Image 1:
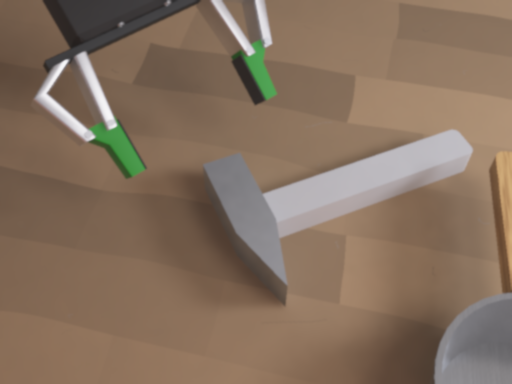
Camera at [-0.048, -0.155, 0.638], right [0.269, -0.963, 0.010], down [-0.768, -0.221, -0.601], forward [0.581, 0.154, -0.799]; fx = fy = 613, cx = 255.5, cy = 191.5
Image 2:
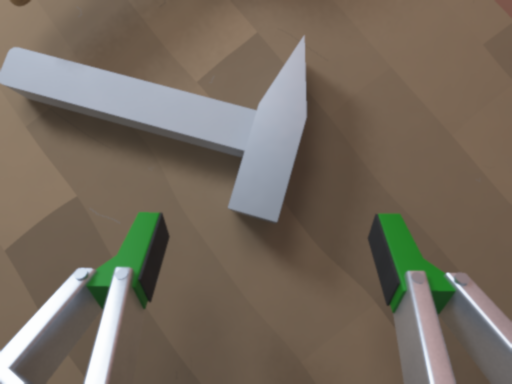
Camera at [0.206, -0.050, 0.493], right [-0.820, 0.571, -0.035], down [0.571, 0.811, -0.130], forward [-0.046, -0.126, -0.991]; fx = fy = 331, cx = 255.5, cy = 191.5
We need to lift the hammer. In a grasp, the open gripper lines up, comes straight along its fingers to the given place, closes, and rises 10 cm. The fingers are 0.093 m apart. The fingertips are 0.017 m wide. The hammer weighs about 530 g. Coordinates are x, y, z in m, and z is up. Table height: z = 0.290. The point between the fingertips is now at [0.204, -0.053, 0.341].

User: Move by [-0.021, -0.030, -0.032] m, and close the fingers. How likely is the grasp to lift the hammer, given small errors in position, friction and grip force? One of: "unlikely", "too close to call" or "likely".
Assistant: likely

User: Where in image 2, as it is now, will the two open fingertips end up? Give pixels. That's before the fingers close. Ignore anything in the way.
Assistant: [186, 161] and [351, 161]

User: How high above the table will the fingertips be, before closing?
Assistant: 0.019 m
